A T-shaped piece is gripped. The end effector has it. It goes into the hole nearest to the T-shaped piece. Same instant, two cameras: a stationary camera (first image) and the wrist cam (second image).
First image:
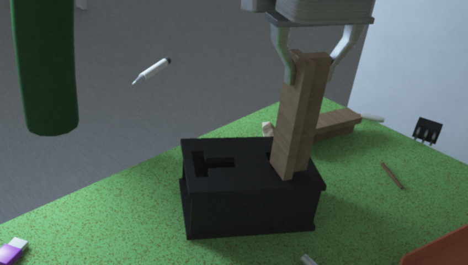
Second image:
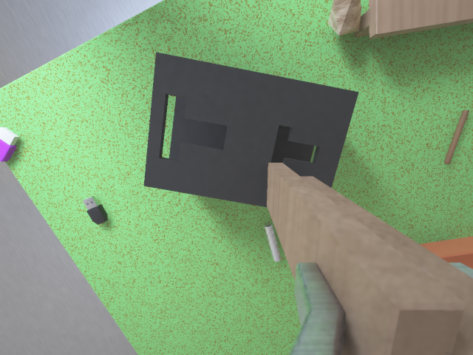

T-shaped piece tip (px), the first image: (289, 169)
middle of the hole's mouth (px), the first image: (283, 160)
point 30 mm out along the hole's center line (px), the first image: (287, 138)
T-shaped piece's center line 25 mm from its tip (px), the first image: (293, 150)
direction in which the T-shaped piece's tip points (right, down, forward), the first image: [-0.09, 0.84, 0.54]
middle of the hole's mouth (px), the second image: (295, 151)
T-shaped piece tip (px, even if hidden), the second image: (289, 184)
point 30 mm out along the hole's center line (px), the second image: (308, 156)
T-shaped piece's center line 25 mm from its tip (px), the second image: (298, 194)
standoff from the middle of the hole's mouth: 6.6 mm
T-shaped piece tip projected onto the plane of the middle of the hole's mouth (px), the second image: (287, 182)
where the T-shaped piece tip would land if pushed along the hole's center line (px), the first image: (288, 173)

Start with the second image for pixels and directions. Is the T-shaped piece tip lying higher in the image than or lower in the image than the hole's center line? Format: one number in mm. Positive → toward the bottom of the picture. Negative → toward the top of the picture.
24.6

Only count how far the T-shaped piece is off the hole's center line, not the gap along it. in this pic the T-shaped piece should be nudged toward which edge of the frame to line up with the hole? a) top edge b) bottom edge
a

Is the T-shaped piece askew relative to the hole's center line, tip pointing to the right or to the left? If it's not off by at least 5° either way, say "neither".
neither

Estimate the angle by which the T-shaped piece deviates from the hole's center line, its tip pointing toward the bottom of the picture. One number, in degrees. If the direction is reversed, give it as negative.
0

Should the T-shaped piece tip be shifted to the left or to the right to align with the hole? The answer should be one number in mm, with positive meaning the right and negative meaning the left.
5.1

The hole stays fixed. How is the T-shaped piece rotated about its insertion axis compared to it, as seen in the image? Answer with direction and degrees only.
counterclockwise 10 degrees

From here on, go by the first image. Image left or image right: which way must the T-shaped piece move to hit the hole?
Image left

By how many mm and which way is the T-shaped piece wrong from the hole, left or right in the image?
9.4 mm right

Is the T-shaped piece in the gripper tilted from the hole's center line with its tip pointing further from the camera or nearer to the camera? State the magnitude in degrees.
0°
